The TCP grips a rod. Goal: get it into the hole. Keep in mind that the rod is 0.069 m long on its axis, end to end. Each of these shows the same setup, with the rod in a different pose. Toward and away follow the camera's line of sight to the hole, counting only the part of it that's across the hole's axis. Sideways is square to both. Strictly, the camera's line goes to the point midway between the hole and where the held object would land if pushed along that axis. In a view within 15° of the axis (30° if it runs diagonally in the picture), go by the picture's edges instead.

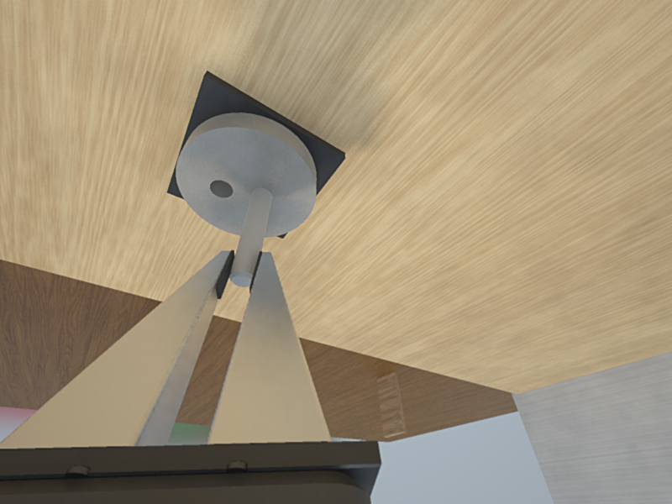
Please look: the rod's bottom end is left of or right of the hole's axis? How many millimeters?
Right, 25 mm
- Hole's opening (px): [221, 189]
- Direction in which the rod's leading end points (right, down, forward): [-0.02, -0.75, 0.67]

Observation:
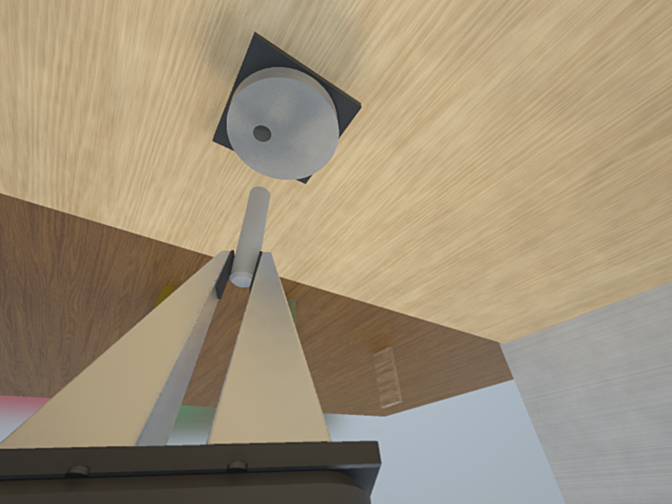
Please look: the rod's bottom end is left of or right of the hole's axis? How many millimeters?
Right, 4 mm
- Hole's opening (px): [262, 133]
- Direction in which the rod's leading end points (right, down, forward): [-0.03, -0.76, 0.65]

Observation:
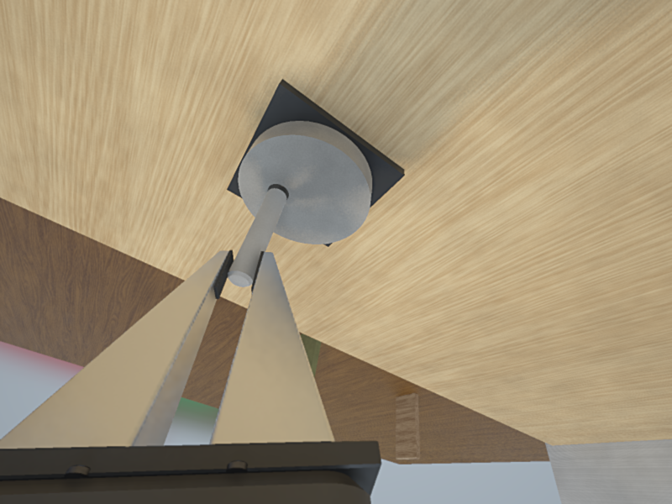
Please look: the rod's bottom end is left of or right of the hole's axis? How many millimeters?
0 mm
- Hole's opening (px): [278, 192]
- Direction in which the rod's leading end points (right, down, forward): [0.15, -0.74, 0.66]

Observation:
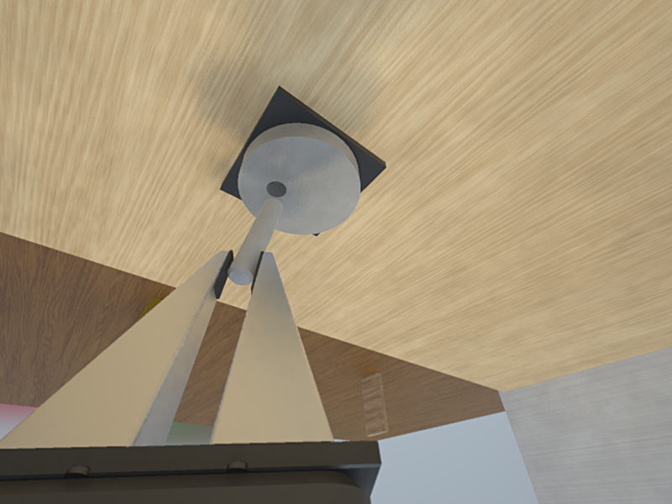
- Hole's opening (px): [276, 189]
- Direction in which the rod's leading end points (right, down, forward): [0.09, -0.63, 0.77]

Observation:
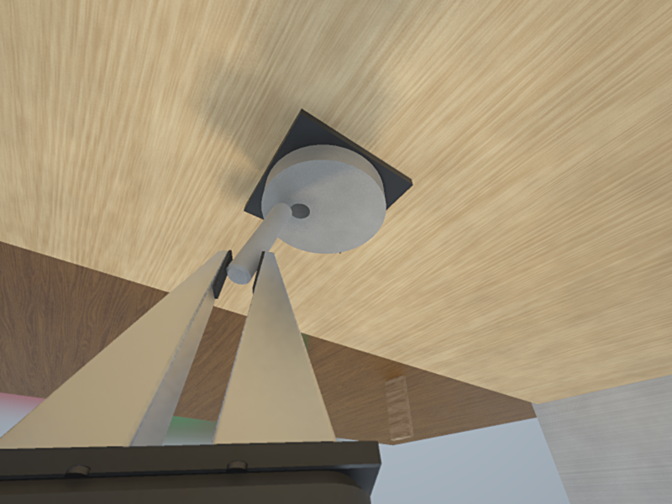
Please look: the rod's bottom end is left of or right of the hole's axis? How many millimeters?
Left, 11 mm
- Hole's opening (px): [299, 211]
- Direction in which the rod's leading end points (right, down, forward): [0.19, -0.57, 0.80]

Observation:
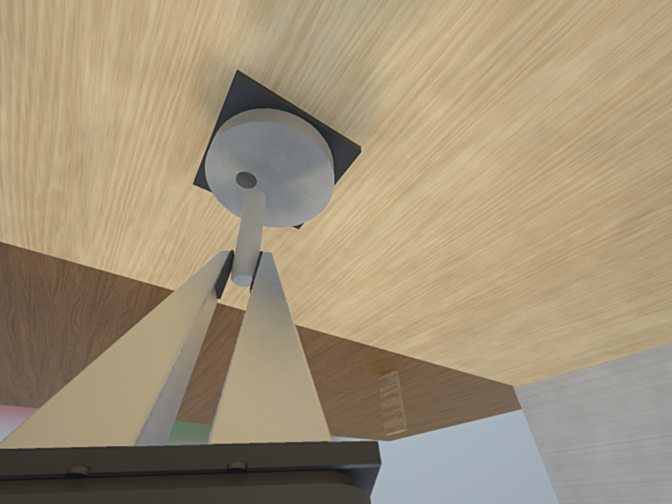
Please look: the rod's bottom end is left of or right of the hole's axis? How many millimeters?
Right, 8 mm
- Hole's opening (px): [246, 180]
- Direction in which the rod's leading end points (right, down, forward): [-0.09, -0.73, 0.68]

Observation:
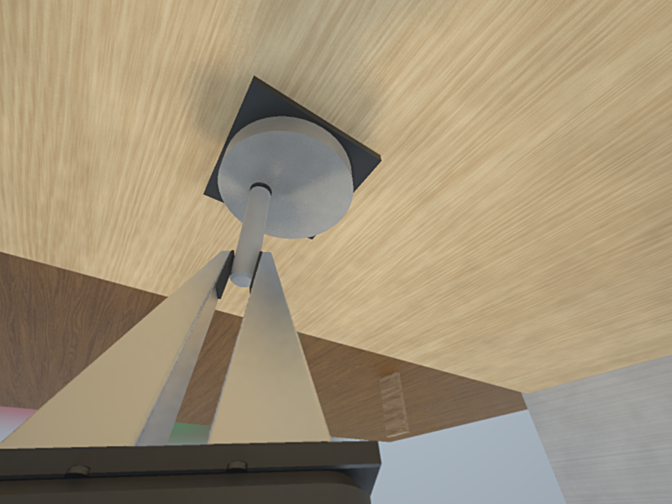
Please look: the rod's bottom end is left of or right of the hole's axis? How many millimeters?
0 mm
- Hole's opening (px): [260, 191]
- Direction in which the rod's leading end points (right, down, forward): [-0.03, -0.76, 0.65]

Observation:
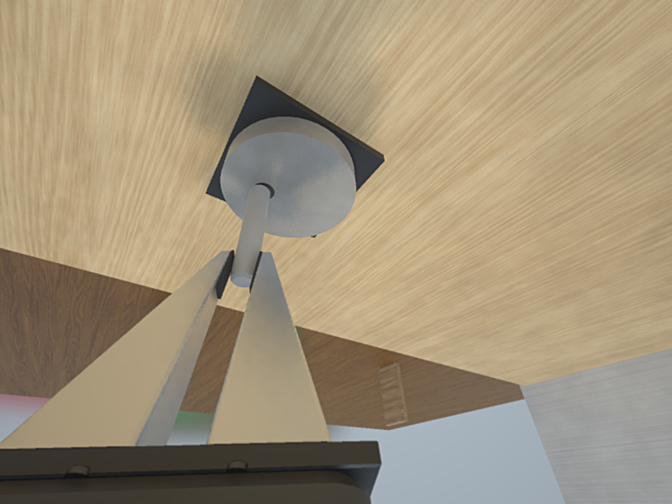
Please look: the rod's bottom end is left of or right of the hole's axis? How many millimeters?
Left, 2 mm
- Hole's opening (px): [263, 191]
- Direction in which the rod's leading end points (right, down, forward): [-0.03, -0.78, 0.63]
